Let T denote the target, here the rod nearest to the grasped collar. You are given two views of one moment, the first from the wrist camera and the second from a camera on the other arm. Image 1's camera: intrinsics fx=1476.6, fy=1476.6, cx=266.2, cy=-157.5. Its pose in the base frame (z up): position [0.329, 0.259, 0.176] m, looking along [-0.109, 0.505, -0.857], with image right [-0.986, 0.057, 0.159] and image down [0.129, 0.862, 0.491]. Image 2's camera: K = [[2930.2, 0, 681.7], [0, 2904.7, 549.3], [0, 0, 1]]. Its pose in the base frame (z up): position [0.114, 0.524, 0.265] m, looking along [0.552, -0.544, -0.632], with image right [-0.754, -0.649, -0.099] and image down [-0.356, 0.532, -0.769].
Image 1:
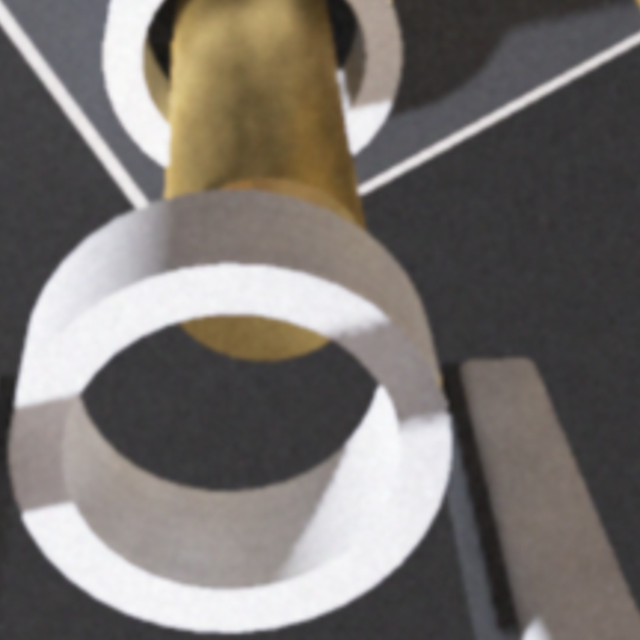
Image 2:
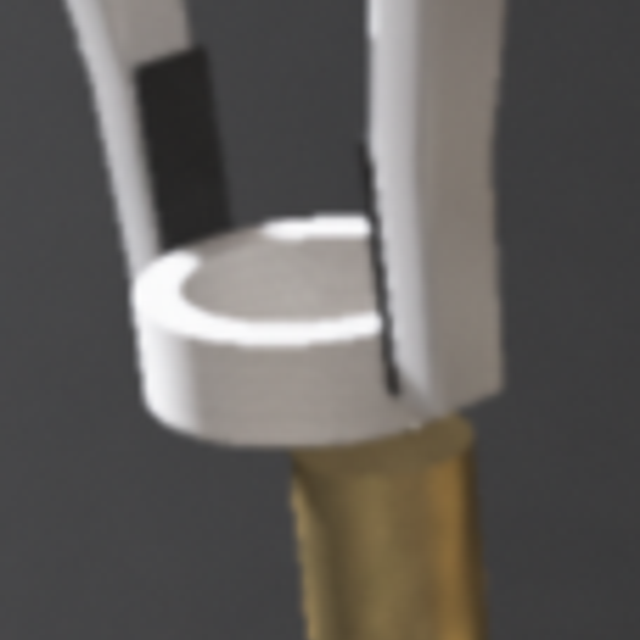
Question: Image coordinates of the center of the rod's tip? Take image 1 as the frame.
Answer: (266, 271)
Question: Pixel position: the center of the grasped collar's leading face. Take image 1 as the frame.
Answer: (229, 365)
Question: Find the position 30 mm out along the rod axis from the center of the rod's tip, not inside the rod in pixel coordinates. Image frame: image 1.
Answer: (279, 502)
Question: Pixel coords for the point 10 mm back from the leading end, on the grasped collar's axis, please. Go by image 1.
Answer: (230, 441)
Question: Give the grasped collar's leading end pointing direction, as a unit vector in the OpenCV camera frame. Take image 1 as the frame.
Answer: [-0.03, -0.30, 0.95]
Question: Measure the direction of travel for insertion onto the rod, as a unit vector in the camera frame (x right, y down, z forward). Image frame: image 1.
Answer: [-0.03, -0.30, 0.95]
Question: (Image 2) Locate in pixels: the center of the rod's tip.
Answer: (381, 439)
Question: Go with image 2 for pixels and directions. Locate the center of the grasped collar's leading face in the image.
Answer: (320, 380)
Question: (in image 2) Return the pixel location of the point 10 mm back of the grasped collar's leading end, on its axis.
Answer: (311, 293)
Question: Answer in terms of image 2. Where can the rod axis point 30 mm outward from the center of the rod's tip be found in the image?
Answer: (357, 178)
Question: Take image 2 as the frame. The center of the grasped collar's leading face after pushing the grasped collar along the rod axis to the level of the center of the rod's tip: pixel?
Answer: (327, 444)
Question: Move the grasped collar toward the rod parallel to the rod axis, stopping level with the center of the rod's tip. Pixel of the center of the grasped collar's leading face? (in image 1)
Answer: (228, 314)
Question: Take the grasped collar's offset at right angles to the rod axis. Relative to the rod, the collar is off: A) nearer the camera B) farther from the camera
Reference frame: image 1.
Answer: B
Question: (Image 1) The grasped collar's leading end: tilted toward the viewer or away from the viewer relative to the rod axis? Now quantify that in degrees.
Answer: 0°
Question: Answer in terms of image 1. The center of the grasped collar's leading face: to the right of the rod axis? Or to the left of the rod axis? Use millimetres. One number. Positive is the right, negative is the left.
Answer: -3.7
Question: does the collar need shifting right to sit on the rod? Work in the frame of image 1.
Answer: yes
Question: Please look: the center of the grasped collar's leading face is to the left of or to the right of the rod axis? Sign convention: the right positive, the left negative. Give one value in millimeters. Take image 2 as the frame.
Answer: -5.9
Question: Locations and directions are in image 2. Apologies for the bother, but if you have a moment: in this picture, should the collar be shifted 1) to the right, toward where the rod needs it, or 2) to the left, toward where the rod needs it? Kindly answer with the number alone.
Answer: 1
